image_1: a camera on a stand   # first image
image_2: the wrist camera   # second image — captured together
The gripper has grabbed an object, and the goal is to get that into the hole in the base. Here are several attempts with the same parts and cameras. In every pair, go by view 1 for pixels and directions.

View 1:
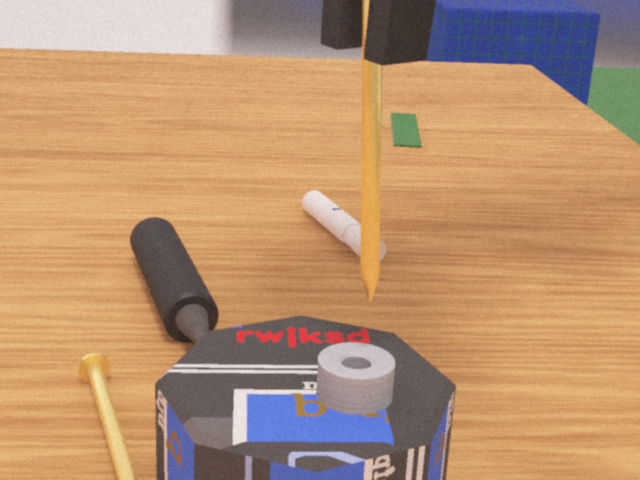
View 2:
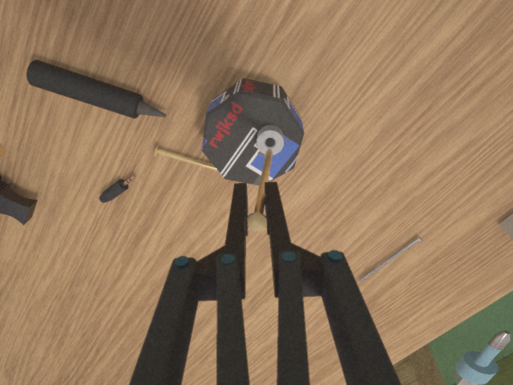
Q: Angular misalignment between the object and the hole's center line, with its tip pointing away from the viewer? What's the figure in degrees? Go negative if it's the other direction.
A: -3
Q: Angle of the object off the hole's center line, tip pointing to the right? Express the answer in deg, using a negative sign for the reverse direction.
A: 3
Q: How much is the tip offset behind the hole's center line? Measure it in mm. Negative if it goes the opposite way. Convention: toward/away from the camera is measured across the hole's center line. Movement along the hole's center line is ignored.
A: 2
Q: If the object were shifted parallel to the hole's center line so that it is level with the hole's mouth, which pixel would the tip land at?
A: [365, 356]
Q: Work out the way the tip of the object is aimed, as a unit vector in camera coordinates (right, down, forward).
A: [0.01, 0.95, 0.32]
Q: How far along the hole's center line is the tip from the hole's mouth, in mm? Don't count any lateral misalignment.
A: 14 mm

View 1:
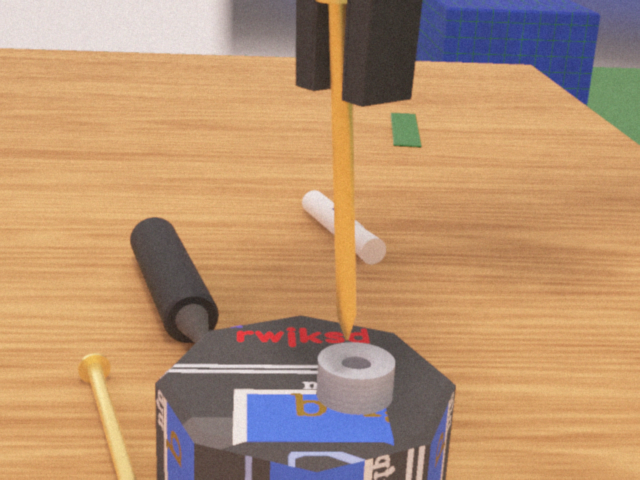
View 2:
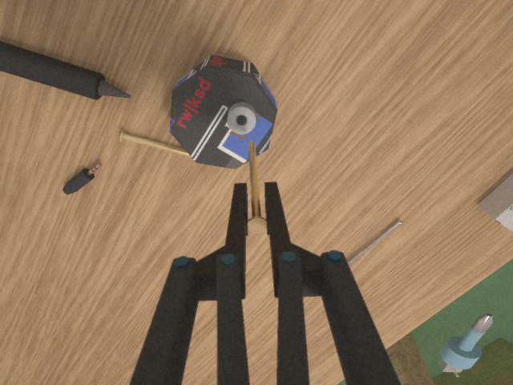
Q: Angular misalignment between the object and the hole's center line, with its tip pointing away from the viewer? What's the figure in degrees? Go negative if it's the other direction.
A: 5
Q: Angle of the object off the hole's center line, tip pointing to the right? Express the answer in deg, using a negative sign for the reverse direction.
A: 4
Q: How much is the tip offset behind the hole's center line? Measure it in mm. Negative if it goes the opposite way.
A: -10
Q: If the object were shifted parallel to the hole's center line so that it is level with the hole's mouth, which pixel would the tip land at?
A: [344, 380]
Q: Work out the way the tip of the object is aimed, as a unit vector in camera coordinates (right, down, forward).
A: [0.03, 0.89, 0.45]
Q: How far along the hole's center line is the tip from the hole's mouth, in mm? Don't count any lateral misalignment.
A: 10 mm

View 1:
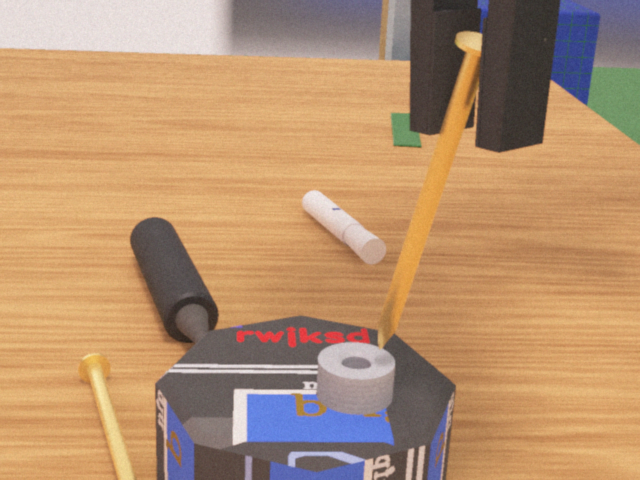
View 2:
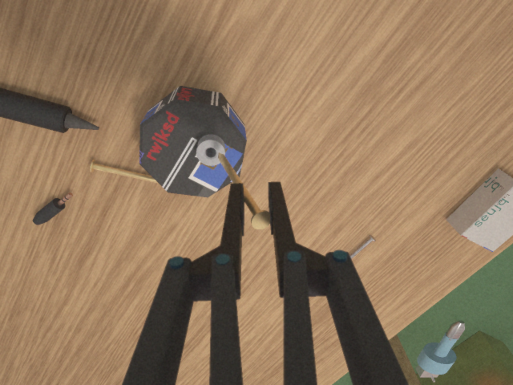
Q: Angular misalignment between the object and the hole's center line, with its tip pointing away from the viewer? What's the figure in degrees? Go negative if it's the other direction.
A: 11
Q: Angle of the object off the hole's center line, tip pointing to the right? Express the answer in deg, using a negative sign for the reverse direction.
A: -11
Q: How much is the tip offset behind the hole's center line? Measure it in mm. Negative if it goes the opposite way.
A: -2
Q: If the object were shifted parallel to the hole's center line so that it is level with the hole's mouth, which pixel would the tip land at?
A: [378, 367]
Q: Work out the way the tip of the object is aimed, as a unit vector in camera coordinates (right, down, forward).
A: [-0.22, 0.81, 0.54]
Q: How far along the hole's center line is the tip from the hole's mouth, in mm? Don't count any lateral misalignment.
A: 5 mm
